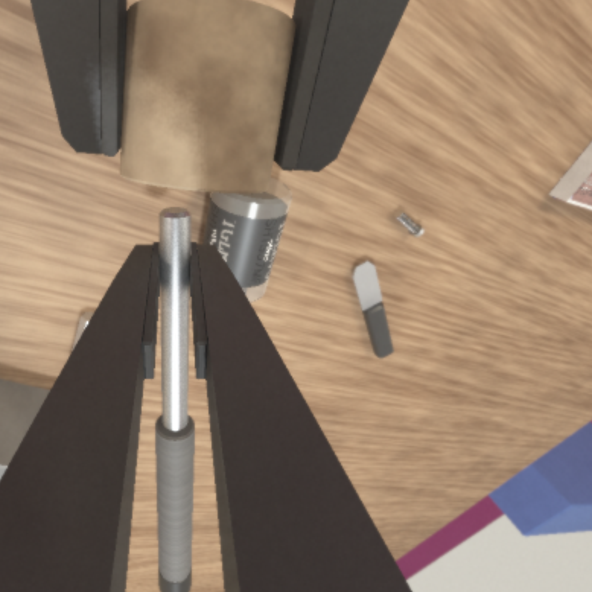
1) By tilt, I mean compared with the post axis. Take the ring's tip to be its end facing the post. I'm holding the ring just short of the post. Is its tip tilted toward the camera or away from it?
Toward the camera.
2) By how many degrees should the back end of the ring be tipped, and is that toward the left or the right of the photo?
5.3°, toward the left.
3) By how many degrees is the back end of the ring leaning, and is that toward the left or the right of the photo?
5.3°, toward the right.
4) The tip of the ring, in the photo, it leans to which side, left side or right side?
left
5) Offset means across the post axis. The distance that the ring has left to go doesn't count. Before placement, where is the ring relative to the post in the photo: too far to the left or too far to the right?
It's too far to the right.
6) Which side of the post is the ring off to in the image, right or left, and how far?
Right, 2.8 mm
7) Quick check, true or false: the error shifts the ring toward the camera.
True
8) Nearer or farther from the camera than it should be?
nearer
